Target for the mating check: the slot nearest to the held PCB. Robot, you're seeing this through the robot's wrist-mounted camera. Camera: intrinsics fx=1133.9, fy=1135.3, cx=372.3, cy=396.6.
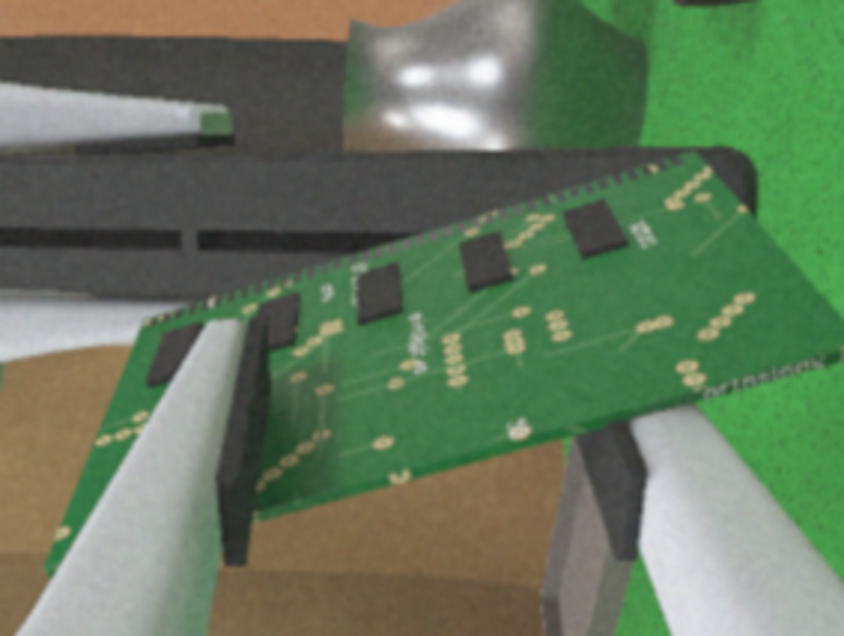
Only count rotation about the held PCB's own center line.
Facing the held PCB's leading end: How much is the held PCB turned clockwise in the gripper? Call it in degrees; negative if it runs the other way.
17
